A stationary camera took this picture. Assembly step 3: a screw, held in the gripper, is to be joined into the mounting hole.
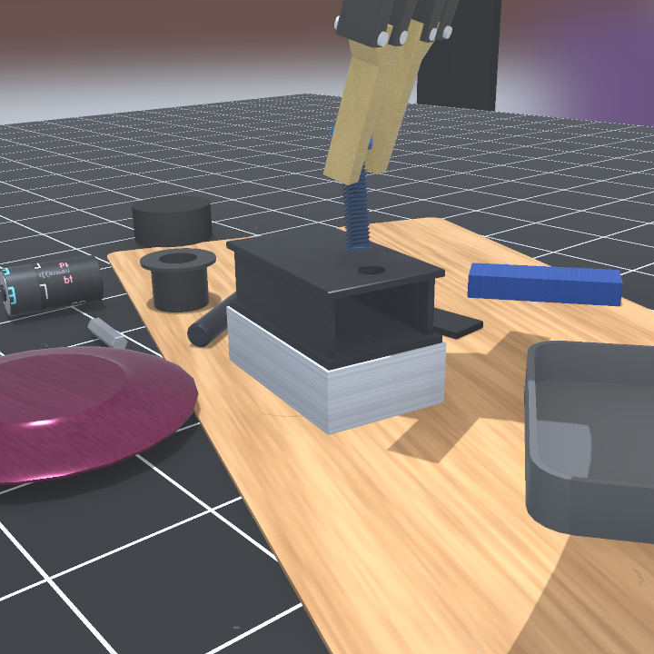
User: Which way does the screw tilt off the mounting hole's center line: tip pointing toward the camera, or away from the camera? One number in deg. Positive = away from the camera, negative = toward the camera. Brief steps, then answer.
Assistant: If it were straight, the screw would be seen about 75° from end-on
It's seen about 95° from end-on
Its back end leans 95 - 75 = 20° away from the camera, so its tip points toward the camera
Answer: -20

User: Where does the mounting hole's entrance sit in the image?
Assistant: (371, 270)

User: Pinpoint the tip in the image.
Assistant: (358, 249)

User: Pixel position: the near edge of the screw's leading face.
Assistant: (358, 248)

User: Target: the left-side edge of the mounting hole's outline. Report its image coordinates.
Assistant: (356, 270)

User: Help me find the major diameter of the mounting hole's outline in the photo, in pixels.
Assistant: 30 px

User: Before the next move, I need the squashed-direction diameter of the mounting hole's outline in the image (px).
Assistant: 8 px

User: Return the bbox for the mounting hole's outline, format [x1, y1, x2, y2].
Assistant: [356, 266, 386, 274]

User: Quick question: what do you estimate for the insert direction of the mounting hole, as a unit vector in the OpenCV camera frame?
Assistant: [0.02, 0.93, 0.37]

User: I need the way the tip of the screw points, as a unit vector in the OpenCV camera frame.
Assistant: [0.07, 1.00, 0.01]

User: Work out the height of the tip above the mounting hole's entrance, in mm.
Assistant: 7.3 mm

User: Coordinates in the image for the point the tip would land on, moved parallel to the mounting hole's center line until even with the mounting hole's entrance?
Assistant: (358, 268)
